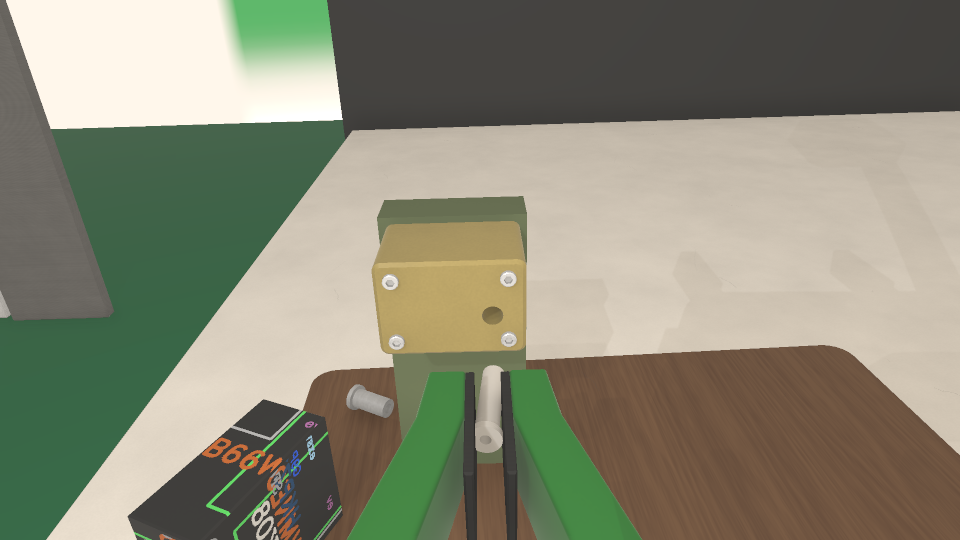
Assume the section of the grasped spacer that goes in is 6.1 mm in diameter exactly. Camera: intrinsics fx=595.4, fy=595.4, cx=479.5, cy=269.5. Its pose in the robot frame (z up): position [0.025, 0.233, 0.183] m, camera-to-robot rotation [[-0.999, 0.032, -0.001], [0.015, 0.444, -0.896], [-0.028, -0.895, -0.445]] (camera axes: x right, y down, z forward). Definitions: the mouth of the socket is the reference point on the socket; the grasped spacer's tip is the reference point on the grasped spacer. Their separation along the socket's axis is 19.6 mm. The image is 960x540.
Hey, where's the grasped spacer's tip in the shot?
[493, 374]
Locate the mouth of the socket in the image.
[492, 315]
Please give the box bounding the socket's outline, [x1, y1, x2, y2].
[482, 306, 503, 324]
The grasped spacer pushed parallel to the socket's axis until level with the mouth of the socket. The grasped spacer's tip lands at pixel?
[492, 336]
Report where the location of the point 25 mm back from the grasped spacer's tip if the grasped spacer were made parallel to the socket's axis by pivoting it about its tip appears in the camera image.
[496, 436]
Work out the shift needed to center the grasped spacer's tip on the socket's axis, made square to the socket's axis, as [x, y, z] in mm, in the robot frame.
[-0.3, 0.0, 7.3]
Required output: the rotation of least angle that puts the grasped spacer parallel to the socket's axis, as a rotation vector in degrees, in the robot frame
[0, 0, 6]
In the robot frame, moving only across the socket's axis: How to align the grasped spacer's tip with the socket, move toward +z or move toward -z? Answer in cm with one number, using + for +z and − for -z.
0.7
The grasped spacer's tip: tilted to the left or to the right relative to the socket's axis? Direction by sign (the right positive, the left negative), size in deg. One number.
5.8
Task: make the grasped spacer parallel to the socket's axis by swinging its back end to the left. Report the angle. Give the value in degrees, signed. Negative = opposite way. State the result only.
-5.8
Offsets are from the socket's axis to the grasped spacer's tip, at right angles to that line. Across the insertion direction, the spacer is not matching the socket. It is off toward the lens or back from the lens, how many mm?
Back from the lens, 7 mm.
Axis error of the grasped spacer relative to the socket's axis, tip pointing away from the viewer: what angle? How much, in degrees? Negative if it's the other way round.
-0.1
